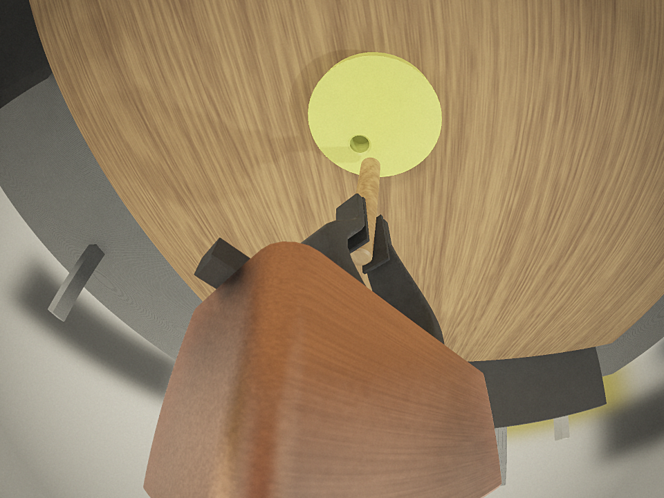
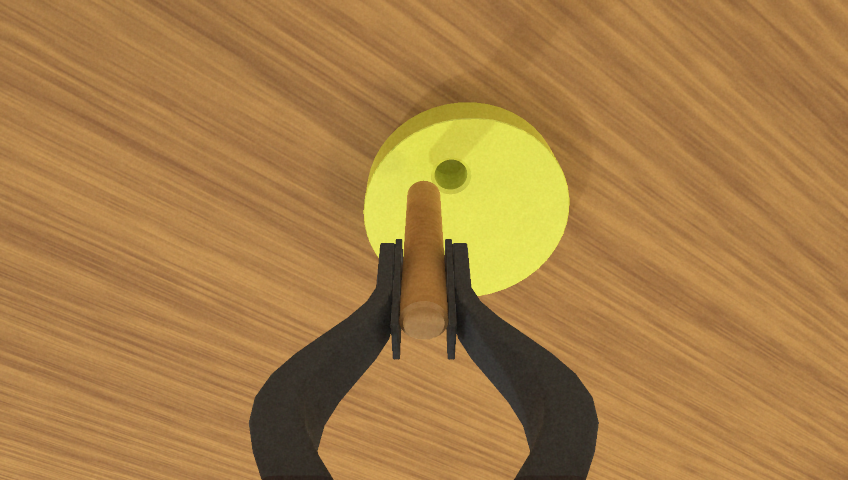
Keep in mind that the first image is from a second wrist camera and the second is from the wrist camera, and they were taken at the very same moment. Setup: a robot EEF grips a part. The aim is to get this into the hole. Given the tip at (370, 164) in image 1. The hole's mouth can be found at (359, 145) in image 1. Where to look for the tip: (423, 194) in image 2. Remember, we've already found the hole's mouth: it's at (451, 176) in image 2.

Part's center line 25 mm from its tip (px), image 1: (367, 189)
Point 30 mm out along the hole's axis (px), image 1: (355, 169)
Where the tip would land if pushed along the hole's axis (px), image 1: (371, 155)
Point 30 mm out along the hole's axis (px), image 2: (456, 216)

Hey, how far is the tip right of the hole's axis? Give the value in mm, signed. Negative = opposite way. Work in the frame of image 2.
-10

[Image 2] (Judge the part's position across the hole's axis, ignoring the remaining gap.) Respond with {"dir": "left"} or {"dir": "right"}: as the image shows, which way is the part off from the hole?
{"dir": "left"}

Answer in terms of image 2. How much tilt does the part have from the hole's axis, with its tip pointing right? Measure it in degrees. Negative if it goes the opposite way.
1
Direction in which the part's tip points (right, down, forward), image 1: [0.18, -0.76, 0.62]
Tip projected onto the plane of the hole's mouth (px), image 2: (423, 179)
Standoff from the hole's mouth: 12 mm

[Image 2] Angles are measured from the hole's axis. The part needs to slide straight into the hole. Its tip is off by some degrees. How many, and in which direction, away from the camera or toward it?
2 degrees, away from the camera.

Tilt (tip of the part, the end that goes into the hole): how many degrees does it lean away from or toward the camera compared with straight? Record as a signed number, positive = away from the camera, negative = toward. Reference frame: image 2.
2°

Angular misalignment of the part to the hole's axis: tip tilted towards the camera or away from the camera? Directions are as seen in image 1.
Towards

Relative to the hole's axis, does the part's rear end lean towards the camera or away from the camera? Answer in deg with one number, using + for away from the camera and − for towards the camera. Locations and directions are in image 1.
2
